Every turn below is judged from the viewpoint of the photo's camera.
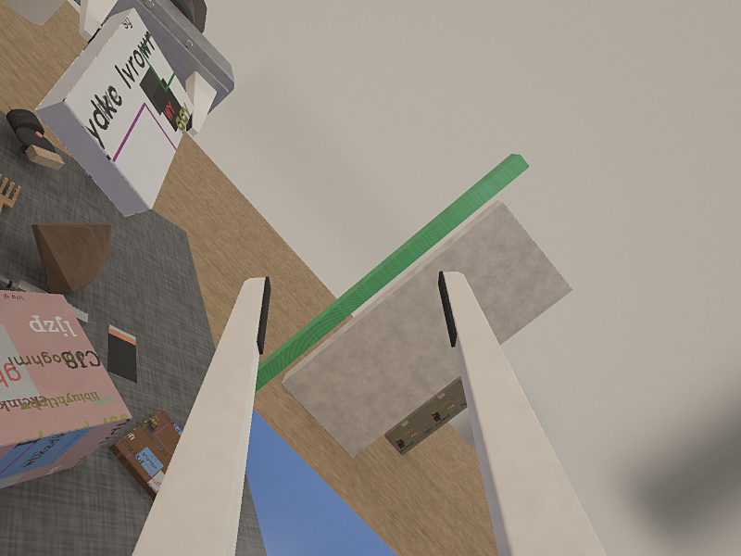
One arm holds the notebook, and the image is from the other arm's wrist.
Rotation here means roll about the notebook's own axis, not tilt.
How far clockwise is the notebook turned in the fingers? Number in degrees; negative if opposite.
18
